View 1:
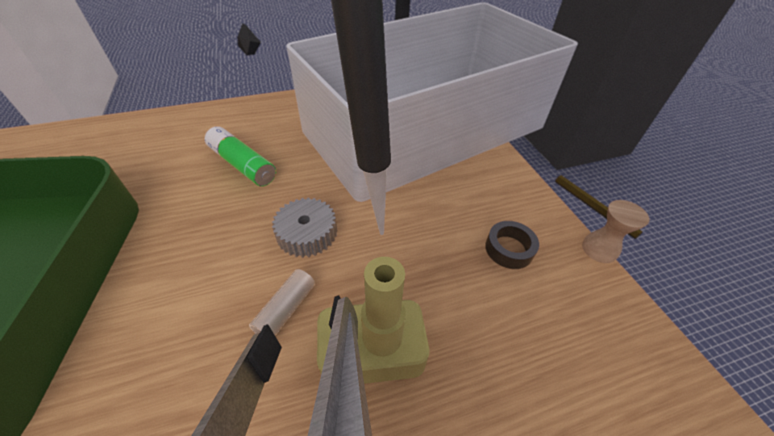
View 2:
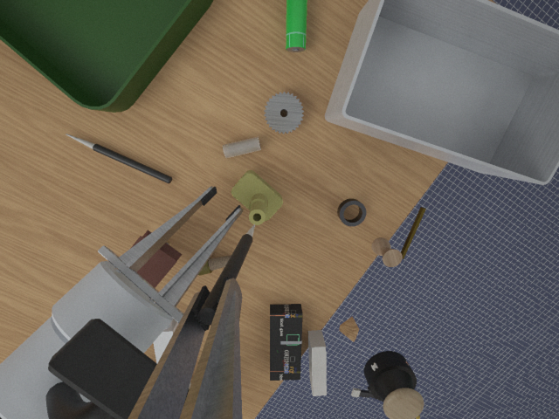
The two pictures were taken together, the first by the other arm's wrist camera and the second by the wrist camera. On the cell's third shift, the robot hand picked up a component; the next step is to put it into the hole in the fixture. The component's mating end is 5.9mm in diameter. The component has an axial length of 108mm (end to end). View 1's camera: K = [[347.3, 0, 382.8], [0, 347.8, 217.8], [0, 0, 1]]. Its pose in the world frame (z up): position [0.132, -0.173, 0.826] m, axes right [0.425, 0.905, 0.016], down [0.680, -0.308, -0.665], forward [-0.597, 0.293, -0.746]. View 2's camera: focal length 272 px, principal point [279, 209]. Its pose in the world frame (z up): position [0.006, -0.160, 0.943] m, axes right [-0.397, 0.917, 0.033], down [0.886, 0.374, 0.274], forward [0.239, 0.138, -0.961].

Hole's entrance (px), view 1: [384, 273]
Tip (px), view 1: [381, 233]
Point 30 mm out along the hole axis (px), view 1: [386, 213]
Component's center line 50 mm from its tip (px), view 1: [364, 73]
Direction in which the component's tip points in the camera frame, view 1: [0.06, 0.60, 0.80]
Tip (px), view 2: [254, 225]
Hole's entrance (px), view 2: [257, 217]
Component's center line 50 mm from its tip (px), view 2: [240, 253]
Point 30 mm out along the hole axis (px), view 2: [255, 229]
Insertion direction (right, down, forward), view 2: [-0.03, -0.27, 0.96]
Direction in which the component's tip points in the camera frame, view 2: [0.08, -0.27, 0.96]
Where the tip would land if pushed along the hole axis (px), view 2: [255, 216]
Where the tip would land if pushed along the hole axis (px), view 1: [381, 274]
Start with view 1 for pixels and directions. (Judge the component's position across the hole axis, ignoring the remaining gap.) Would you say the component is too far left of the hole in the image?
Yes
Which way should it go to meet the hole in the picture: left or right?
Right
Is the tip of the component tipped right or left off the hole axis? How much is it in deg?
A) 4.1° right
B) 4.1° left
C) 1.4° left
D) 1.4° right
A
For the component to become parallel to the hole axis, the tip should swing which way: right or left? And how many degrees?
Left, 4.1°
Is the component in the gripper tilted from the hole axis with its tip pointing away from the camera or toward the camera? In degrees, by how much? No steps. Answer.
Away, 4.8°
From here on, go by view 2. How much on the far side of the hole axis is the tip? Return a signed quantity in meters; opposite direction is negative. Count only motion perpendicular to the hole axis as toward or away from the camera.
-0.001
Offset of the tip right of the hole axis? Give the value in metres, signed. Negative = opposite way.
-0.001
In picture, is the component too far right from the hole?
No
